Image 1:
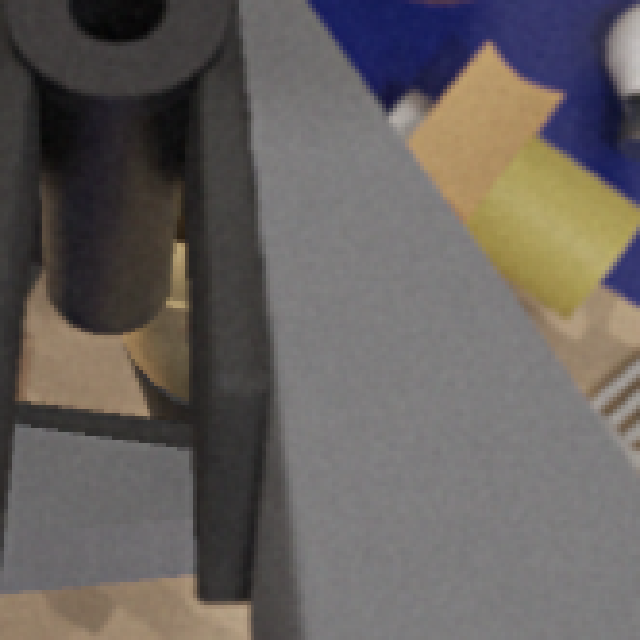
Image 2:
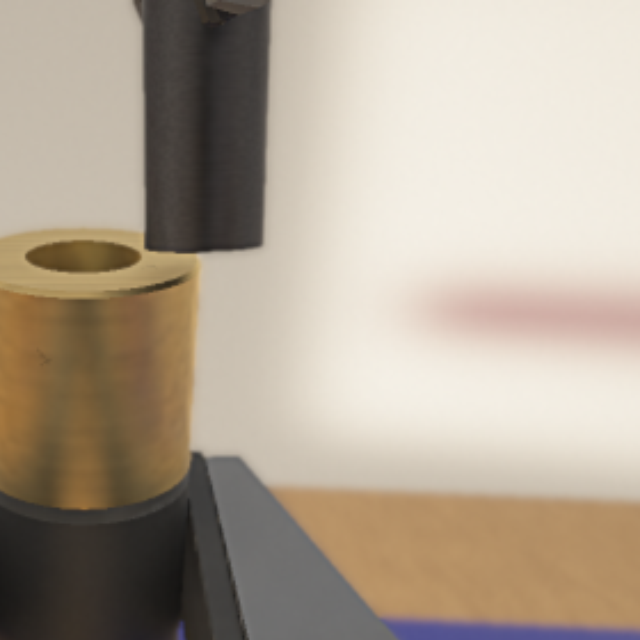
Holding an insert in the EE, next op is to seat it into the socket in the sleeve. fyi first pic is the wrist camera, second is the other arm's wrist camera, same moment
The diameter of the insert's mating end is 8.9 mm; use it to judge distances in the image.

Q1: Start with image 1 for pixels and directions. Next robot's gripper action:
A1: Swing the insert's tail end 9.7 deg left and 2.5 deg away from the camera, pivoting on its tip. Shift the insert 8.5 mm right and 5.9 mm away from the camera. Then guide it straight in.
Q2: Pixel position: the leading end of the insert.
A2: (108, 278)
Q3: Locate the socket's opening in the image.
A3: (206, 190)
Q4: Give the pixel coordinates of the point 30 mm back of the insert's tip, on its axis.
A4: (116, 27)
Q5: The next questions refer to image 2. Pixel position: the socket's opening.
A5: (83, 255)
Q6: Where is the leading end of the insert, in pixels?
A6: (204, 247)
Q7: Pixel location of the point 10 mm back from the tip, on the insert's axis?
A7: (205, 98)
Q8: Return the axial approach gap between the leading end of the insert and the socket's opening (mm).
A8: 2.1 mm
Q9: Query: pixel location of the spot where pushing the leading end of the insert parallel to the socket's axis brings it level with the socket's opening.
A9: (202, 275)
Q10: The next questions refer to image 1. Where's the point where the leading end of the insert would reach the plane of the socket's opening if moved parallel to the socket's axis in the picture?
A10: (112, 291)
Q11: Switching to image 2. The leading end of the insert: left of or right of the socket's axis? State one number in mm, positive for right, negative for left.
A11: 9.2
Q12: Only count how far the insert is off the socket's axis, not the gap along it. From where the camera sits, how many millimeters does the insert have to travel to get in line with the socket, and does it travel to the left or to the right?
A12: 9.2 mm, to the left
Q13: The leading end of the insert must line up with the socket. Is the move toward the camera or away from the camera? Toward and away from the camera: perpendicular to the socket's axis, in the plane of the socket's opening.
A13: away
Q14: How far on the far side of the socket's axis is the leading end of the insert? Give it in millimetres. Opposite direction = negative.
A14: -4.6
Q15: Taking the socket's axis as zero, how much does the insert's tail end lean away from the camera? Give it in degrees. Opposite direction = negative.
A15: 9.7
